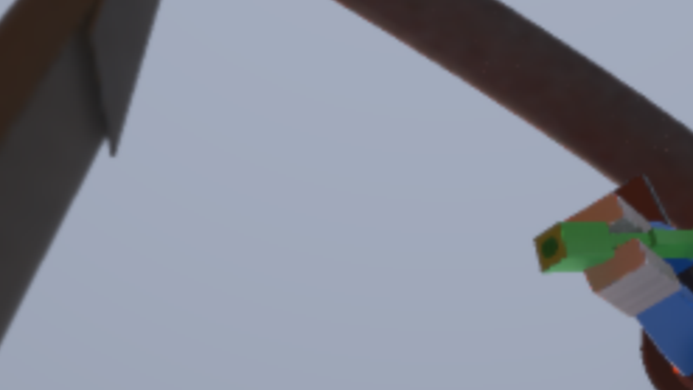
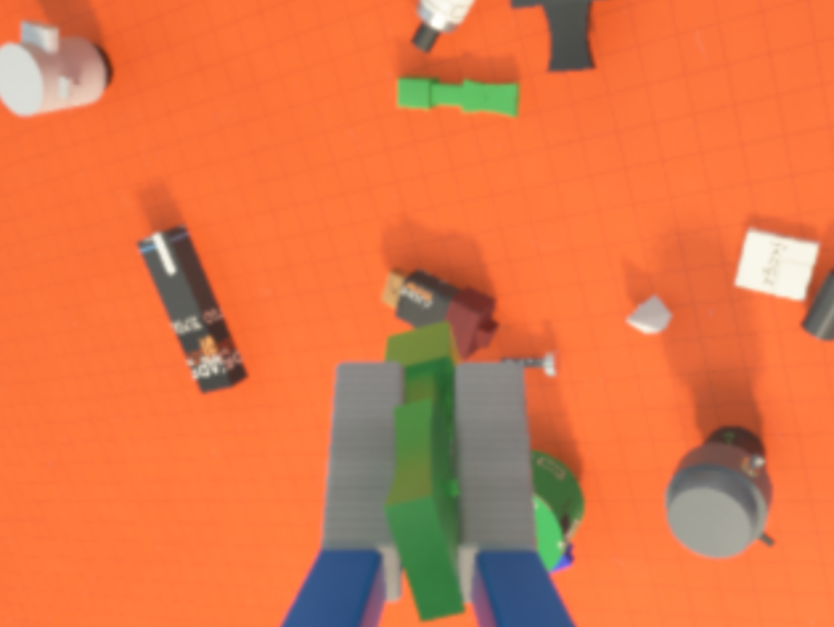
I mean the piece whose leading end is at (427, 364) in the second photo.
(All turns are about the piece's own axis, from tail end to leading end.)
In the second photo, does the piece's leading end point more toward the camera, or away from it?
away
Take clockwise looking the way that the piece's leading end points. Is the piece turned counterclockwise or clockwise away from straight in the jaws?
counterclockwise
